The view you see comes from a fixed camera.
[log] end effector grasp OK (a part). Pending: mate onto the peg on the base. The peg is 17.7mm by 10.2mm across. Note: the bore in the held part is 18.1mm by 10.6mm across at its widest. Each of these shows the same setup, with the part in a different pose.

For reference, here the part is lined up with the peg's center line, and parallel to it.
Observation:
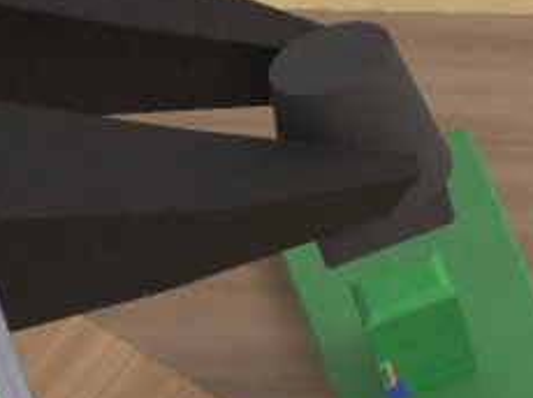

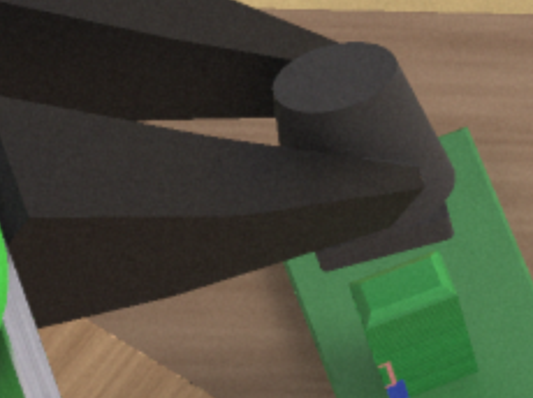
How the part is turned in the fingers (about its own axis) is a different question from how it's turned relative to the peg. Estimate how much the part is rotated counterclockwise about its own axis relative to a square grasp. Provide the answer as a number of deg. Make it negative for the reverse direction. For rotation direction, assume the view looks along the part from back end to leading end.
-6
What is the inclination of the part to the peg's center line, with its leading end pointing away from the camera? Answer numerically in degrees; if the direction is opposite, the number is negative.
2
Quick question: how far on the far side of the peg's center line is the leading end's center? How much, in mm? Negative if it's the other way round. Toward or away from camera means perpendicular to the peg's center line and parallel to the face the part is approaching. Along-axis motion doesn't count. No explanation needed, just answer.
1.7
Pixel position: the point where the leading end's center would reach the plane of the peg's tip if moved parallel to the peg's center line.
(397, 276)

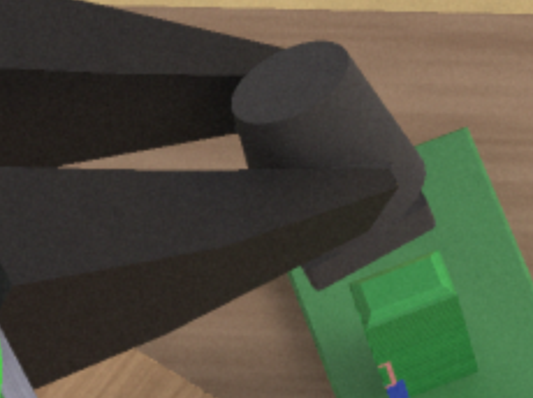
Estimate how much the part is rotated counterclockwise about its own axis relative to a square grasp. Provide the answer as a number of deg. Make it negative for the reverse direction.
0
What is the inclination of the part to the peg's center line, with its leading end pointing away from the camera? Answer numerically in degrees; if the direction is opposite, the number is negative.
0
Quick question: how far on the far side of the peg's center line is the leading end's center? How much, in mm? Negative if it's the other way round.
-2.1
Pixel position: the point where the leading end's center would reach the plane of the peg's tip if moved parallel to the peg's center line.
(381, 301)

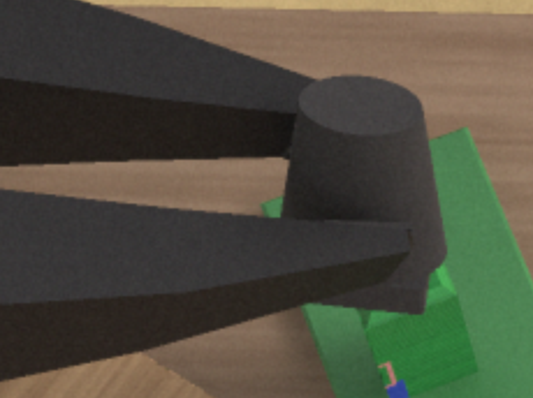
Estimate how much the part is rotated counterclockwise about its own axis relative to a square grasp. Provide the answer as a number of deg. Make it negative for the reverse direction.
-17
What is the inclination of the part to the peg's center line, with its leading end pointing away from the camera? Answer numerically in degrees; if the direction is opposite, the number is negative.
-3
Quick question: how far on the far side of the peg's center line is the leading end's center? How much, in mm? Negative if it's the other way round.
-0.4
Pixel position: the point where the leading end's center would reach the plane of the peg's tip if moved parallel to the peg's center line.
(371, 296)

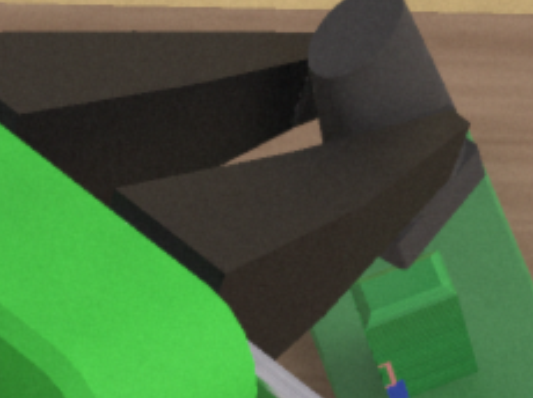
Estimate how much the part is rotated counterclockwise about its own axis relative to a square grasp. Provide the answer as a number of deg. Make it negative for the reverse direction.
5
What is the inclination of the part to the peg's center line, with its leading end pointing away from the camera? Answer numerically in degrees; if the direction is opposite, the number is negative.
-6
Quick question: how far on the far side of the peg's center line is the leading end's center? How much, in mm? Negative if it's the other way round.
1.5
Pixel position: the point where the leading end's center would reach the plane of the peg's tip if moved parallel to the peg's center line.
(429, 268)

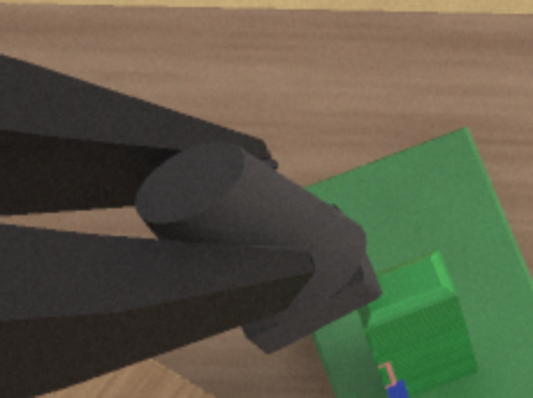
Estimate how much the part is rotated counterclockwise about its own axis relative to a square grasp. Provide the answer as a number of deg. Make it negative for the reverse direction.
0
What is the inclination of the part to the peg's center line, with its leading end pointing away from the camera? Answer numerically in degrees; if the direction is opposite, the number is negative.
1
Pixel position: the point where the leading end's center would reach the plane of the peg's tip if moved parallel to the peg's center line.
(318, 311)

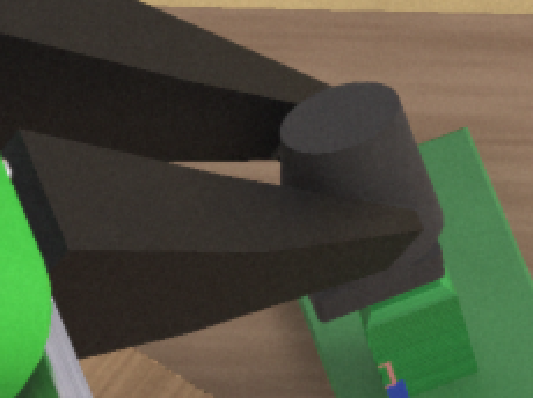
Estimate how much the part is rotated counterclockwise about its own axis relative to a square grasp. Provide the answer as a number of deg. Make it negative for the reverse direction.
0
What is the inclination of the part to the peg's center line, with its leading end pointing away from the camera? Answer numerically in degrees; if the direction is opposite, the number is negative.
0
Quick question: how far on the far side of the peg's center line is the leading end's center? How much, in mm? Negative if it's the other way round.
-0.1
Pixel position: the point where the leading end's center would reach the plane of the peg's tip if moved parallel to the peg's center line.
(376, 292)

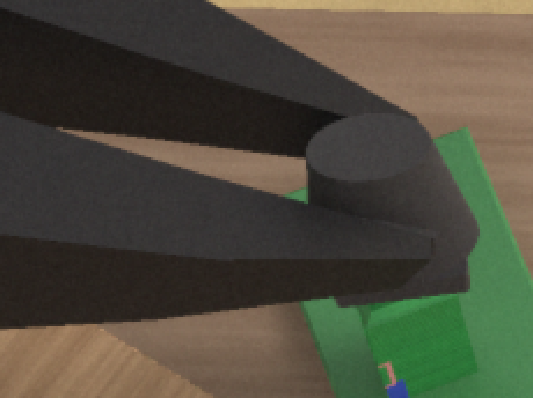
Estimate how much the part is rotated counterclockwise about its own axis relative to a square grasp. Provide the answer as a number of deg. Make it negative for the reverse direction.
0
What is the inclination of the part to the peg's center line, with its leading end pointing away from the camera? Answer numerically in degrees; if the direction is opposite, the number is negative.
7
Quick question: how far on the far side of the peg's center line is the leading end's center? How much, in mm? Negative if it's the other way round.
-1.4
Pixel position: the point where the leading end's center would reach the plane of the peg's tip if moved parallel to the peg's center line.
(409, 289)
